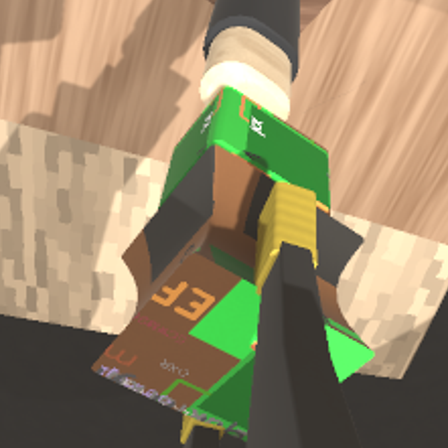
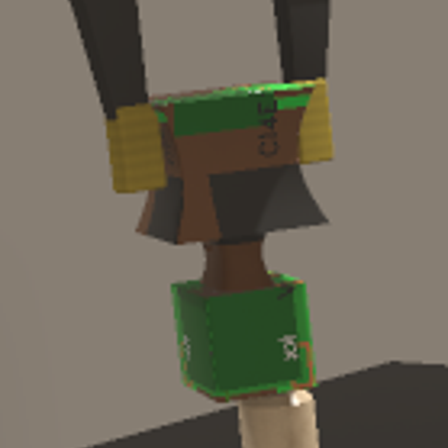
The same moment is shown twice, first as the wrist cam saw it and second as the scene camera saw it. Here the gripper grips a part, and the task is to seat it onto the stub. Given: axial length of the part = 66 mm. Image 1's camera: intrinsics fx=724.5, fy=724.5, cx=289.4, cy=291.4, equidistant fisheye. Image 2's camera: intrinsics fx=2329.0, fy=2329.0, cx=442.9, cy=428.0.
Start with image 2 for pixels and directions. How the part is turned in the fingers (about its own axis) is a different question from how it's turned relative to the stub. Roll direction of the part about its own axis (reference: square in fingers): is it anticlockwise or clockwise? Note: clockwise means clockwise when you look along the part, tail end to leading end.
Clockwise
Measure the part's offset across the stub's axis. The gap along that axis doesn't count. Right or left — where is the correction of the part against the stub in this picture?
Right
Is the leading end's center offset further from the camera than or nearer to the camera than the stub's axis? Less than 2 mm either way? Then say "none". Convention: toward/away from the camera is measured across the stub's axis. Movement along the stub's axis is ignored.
Nearer
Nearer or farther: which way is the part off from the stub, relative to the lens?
Nearer
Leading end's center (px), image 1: (250, 150)
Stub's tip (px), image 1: (244, 103)
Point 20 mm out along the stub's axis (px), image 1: (237, 149)
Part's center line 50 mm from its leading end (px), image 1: (234, 298)
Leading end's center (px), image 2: (248, 385)
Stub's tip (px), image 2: (273, 389)
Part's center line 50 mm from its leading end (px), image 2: (223, 163)
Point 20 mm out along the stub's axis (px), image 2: (264, 303)
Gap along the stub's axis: 0.0033 m
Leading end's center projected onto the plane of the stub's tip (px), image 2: (250, 400)
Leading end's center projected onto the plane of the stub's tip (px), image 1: (251, 143)
